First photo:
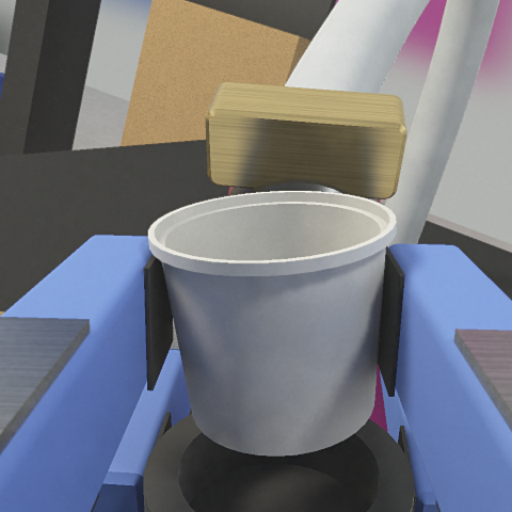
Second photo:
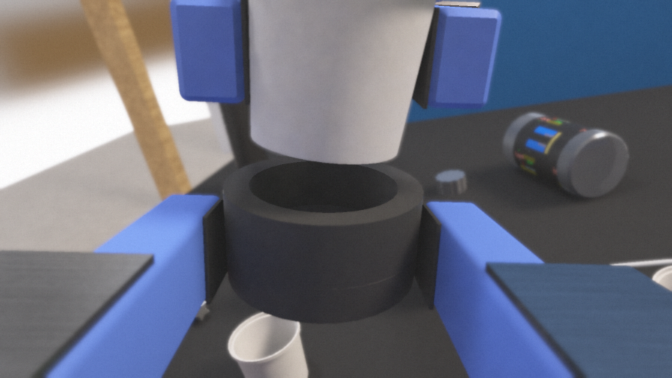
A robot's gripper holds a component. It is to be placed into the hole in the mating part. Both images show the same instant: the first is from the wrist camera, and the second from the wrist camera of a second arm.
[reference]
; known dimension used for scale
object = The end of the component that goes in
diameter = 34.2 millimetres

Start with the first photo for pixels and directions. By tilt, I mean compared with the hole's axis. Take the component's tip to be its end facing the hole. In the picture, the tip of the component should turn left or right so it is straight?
left

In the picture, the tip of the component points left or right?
right

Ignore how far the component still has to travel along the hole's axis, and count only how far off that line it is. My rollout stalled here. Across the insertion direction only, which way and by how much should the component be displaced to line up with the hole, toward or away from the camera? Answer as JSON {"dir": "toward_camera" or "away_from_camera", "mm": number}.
{"dir": "toward_camera", "mm": 4.5}

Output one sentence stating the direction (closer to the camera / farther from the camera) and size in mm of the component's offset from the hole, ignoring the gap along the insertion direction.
The component is 4.5 mm farther from the camera.
